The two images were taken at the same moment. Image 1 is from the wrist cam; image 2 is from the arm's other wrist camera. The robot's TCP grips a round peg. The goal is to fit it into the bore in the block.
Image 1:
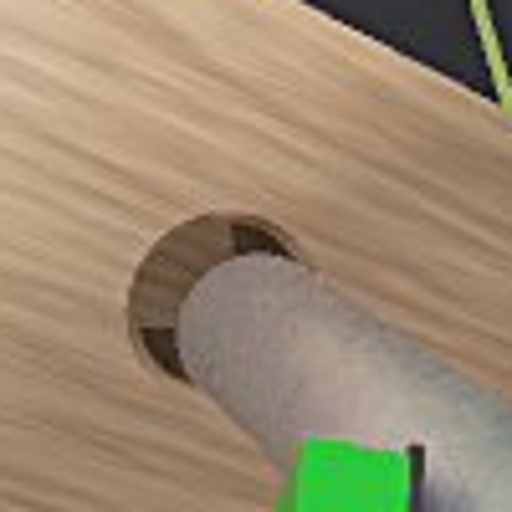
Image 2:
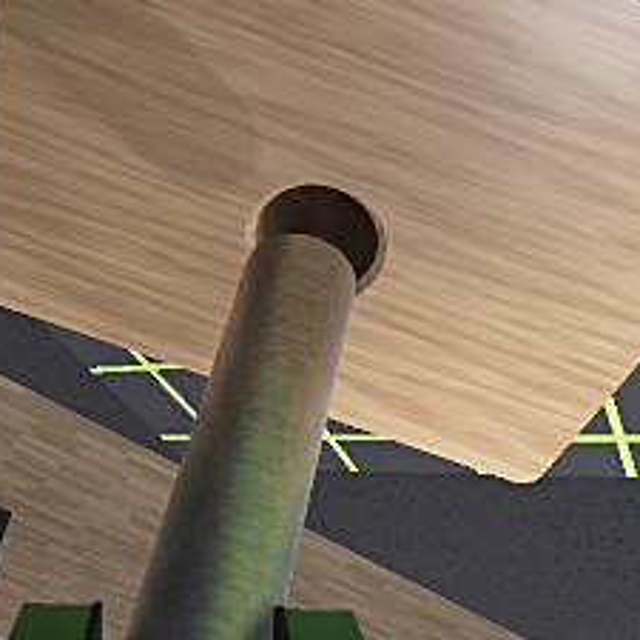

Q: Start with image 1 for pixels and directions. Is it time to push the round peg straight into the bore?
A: Yes. It's lined up and straight, so push it straight in.
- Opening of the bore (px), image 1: [227, 309]
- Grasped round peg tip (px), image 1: [256, 331]
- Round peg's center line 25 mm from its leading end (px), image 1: [325, 387]
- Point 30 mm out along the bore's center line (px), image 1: [304, 371]
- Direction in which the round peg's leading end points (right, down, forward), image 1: [-0.46, -0.26, 0.85]
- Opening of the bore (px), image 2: [314, 246]
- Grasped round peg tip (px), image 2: [299, 283]
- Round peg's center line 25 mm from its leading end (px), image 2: [269, 392]
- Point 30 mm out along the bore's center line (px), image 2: [279, 371]
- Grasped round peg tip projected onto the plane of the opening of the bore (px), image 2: [309, 244]
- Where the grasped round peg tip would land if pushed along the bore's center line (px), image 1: [232, 312]
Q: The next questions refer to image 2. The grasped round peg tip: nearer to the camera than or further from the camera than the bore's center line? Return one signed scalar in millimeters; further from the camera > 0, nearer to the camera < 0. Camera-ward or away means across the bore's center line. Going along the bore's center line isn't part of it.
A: -0.2
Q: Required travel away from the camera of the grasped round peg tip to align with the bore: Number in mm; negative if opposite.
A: 0.2
